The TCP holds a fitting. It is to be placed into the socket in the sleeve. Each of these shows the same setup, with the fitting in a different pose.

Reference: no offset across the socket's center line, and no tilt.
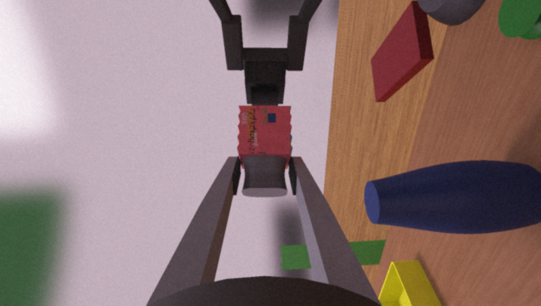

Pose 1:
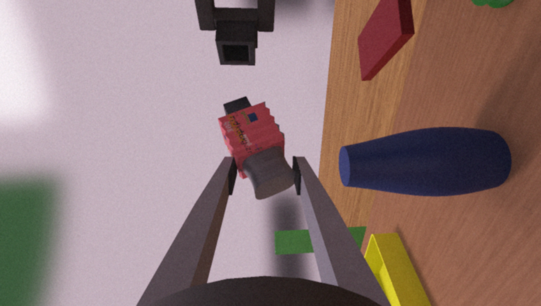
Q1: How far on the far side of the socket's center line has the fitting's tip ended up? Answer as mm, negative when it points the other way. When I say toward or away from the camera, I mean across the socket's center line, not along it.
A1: 10.4
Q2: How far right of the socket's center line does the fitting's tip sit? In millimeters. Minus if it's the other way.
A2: 1.2
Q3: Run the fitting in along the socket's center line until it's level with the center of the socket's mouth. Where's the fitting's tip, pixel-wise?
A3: (237, 64)

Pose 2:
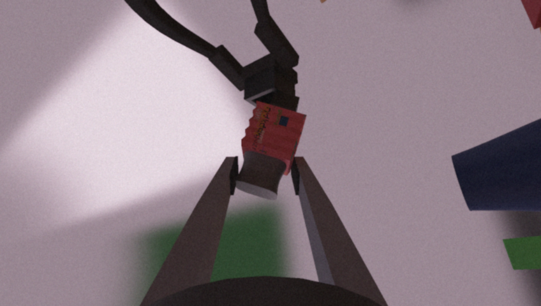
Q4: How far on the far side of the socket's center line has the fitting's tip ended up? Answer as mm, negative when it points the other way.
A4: -5.4
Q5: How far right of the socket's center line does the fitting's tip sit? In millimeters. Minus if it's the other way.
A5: 10.8
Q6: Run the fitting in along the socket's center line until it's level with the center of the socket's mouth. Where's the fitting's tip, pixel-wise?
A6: (286, 97)

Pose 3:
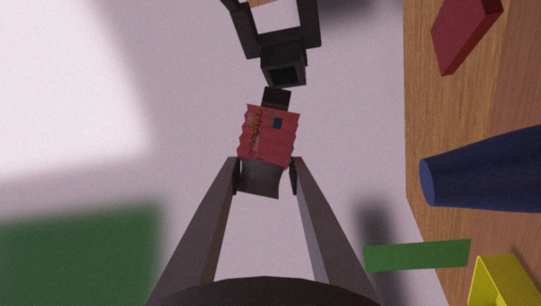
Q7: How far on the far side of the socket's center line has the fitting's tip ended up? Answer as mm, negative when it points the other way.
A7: -2.3
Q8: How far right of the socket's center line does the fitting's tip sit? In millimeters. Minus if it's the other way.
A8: -4.1
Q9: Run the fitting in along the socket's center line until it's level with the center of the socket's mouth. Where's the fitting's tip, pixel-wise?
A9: (277, 75)

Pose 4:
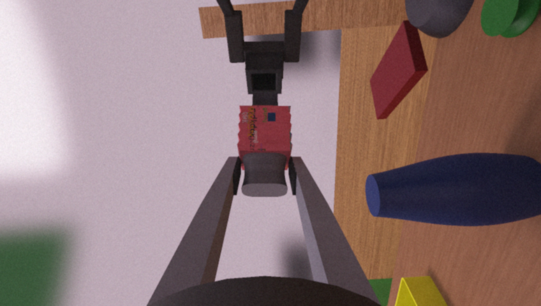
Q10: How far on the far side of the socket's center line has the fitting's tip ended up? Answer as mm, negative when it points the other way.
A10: -2.8
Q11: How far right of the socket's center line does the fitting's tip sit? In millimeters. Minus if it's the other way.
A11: 0.7
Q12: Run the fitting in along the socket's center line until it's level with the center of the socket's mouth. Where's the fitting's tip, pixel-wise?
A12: (265, 79)

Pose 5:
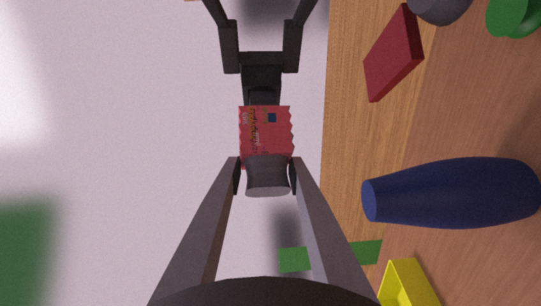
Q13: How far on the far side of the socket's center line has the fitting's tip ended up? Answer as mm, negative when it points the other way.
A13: -2.3
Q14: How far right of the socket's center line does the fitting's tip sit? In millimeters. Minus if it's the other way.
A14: 0.0
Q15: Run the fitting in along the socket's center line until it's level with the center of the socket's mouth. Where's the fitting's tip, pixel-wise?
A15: (261, 95)

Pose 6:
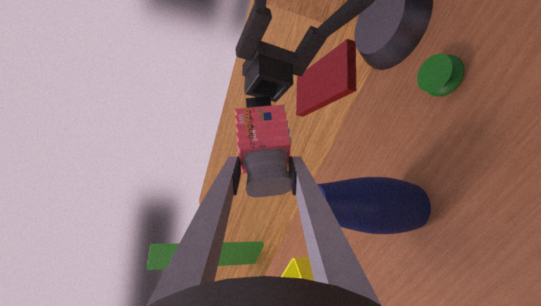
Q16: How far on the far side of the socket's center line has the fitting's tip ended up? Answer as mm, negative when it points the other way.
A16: 5.0
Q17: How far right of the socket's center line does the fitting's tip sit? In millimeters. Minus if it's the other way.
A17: -6.6
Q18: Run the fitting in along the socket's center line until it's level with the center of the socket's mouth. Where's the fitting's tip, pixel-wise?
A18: (258, 93)

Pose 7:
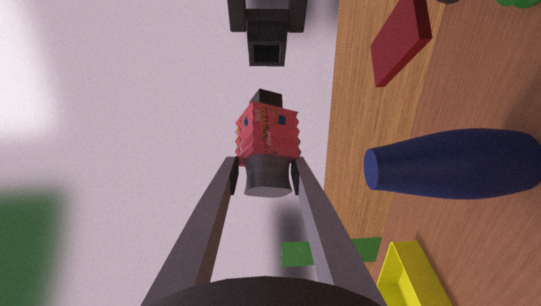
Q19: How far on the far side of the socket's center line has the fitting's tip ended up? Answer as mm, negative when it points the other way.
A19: 5.2
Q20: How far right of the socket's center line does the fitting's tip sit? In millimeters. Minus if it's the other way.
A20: -1.1
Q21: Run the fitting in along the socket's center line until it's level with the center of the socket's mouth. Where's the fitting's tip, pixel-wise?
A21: (265, 60)
